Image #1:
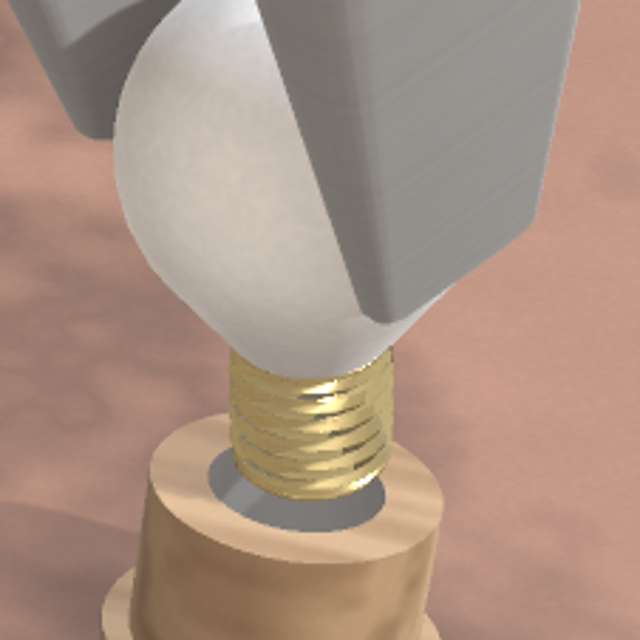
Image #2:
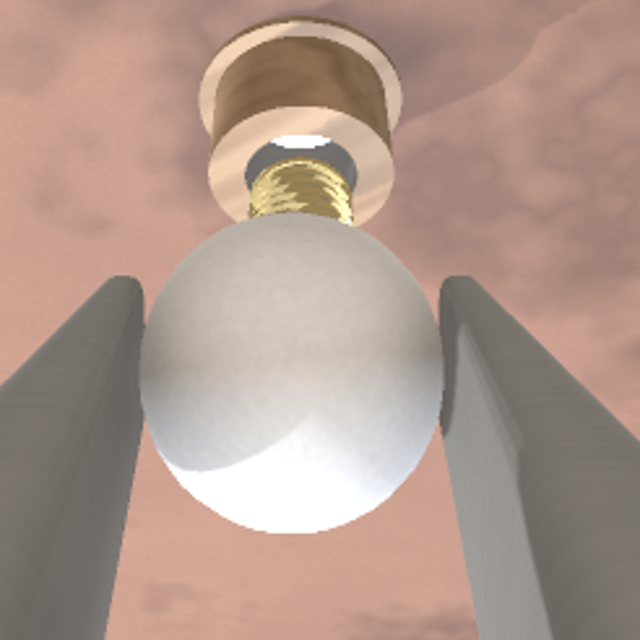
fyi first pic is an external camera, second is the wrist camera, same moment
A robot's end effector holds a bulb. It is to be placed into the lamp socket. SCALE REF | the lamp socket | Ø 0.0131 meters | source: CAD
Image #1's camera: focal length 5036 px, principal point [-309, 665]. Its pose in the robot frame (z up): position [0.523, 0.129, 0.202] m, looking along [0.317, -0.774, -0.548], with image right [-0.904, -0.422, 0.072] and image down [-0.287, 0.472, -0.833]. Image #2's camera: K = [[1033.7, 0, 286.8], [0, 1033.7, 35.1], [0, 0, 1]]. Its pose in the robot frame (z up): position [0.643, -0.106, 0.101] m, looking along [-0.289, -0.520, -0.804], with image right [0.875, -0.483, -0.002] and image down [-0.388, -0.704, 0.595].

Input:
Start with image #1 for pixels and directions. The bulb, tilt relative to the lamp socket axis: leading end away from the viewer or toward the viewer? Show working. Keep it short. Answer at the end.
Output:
If it were straight, the bulb would be seen about 60° from end-on
It's seen about 49° from end-on
Its rear end leans 60 - 49 = 11° toward the viewer, so its leading end points away from the viewer
Final answer: Away

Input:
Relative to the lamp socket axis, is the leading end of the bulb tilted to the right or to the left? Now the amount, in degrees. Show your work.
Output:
Leading end at [311, 451]
20 mm back along its center line: [310, 236]
If it were straight, that would be at [350, 209]
The difference has a component of 34.7 px to the left
At about 14.26 px/mm, that's 34.7 / 14.26 = 2.4 mm
Its rear end leans asin(2.4 / 20) = 7° that way, so its leading end points to the right
Final answer: Right, 7 degrees

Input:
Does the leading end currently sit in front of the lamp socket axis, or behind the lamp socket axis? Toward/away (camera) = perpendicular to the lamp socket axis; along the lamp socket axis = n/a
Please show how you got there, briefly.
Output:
Image #1: leading end at [311, 451], lamp socket at [296, 485]
Image #2: leading end at [302, 198], lamp socket at [301, 176]
Let g be the gap along the axis, d the offset away from image #1's camera, and s the offset to the right in image #1
s ≈ 0.7 mm
In image #1 it looks 2.6 mm out along the axis: 0.86 g + 0.51 d = 2.6
In image #2 it looks 0.1 mm across the axis (right is positive): 0.67 d - 0.74 s = 0.1
Solving: g = 2.5 mm, d = 0.9 mm
Final answer: Behind

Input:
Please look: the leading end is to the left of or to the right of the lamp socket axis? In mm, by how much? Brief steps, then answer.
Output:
Leading end at [311, 451], lamp socket at [296, 485]
Gap along the axis ≈ 2.5 mm
Pushed straight in, it lands at [306, 481]
Its miss has a component of 9.0 px to the right
Scale that way ≈ 13.75 px/mm
Offset = 9.0 / 13.75 = 0.7 mm
Final answer: Right, 0.7 mm

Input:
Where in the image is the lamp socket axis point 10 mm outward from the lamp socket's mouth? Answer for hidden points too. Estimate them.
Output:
[315, 366]

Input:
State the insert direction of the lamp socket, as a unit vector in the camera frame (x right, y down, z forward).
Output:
[-0.07, 0.83, 0.55]

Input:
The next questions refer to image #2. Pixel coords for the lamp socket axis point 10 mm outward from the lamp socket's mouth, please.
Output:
[302, 241]

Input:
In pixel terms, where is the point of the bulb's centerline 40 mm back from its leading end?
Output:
[284, 472]

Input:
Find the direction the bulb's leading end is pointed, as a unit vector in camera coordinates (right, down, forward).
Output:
[0.05, -0.40, 0.92]

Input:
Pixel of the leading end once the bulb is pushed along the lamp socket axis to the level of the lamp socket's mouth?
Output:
[301, 183]

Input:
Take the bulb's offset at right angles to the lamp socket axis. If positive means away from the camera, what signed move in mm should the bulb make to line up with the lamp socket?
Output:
-1.0 mm

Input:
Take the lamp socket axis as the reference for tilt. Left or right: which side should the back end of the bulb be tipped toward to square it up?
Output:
Right

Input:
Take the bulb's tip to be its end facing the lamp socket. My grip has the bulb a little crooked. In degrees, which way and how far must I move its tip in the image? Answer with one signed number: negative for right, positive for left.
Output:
2°
